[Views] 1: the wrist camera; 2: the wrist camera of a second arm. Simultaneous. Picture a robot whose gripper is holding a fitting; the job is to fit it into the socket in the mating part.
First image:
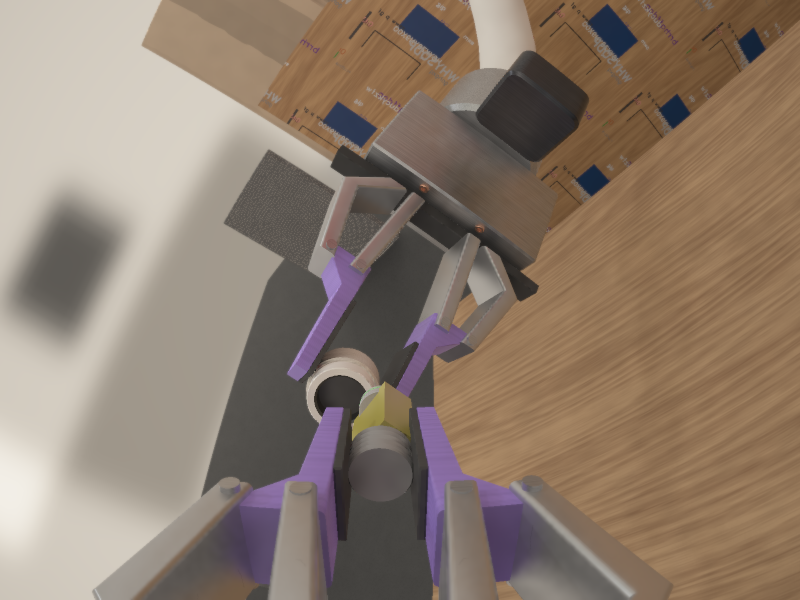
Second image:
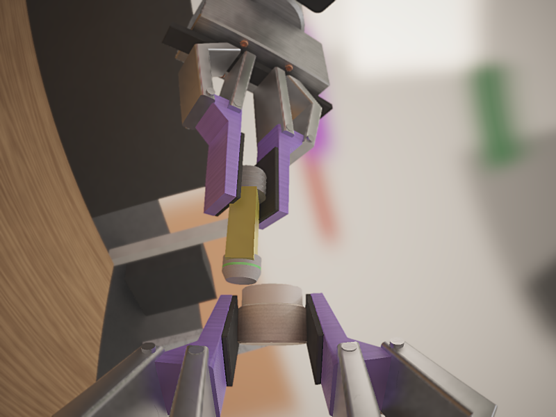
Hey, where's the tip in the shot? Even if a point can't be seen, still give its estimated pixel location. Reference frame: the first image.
(382, 402)

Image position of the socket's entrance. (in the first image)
(340, 400)

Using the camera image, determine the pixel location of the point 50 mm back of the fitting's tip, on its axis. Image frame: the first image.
(380, 470)

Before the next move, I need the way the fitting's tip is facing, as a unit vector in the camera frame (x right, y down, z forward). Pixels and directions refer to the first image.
[-0.03, -0.16, 0.99]

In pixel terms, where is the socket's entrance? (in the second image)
(272, 290)

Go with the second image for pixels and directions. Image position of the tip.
(241, 281)

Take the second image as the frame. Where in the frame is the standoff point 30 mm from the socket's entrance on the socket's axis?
(272, 228)

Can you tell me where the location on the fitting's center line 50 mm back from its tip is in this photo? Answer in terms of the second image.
(247, 180)

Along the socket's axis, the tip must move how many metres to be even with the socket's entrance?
0.0018 m

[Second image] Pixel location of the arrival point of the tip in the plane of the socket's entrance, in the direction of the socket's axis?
(240, 285)

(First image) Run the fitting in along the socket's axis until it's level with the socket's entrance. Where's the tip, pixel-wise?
(382, 400)

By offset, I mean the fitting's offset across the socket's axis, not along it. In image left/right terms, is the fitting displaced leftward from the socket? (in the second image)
Yes

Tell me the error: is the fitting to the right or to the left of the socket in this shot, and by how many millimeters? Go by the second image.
To the left, 13.5 millimeters
